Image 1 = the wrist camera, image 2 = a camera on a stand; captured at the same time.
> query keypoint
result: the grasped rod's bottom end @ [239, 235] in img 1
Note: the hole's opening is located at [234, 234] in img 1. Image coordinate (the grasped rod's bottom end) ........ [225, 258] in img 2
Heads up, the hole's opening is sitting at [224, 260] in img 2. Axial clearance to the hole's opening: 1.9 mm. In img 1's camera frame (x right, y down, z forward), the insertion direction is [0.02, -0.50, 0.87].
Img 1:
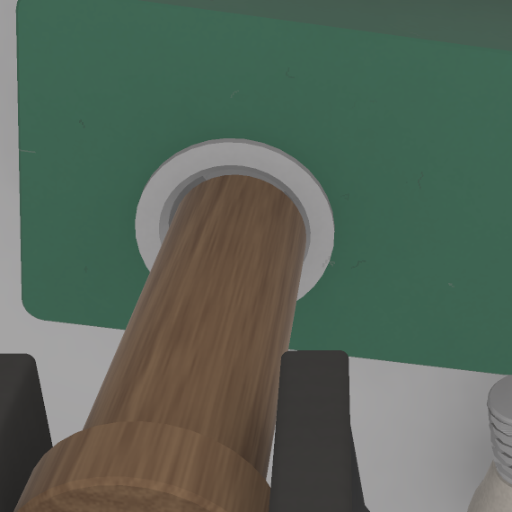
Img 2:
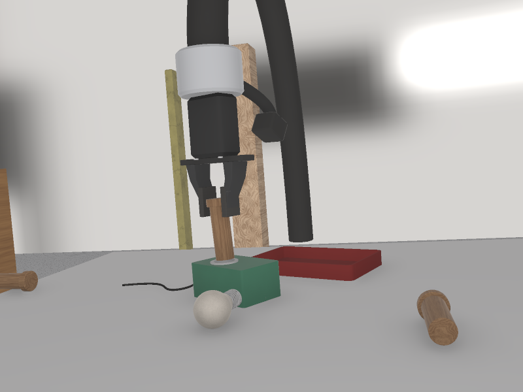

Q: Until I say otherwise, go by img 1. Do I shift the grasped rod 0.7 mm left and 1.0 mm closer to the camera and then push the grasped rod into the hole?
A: Not yet. That move goes the wrong way. Swing the grasped rod's back end 3° right, pivoting on its tip. Move the grasped rod 0.7 mm left and 1.0 mm farther from the camera. Then guide it straight in.
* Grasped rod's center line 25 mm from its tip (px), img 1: [210, 333]
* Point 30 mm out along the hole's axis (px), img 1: [213, 353]
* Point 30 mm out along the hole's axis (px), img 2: [222, 232]
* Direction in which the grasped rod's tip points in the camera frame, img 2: [0.12, 0.99, 0.03]
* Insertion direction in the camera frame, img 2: [0.07, 1.00, 0.06]
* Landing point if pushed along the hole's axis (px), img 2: [225, 260]
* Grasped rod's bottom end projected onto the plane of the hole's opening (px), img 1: [240, 229]
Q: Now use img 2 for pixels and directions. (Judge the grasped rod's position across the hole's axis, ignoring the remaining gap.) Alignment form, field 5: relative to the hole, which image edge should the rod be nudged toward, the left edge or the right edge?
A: Left edge
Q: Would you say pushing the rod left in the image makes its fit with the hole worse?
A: No
